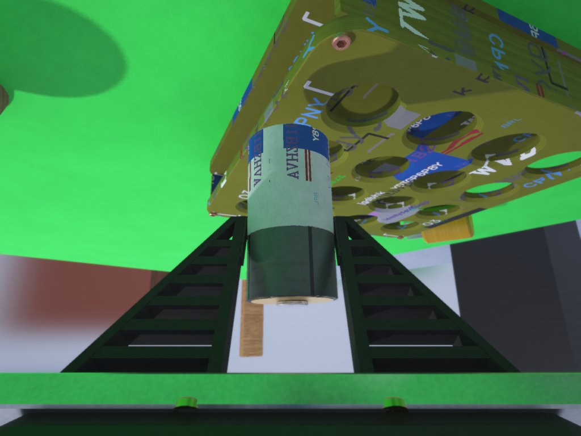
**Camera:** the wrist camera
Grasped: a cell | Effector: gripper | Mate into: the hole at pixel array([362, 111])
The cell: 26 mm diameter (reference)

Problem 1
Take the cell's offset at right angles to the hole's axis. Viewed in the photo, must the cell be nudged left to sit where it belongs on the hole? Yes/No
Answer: No
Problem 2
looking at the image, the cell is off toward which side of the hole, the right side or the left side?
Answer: the left side
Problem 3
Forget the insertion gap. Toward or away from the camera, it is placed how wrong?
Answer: Too much toward the camera
